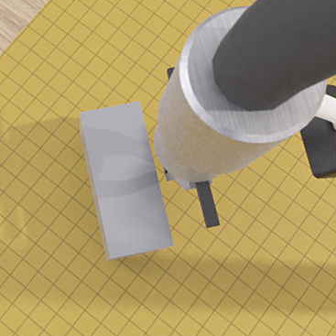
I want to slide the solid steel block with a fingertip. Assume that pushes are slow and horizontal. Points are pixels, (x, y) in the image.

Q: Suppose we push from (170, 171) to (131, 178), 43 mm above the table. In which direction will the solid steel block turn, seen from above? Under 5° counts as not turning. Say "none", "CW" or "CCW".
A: none
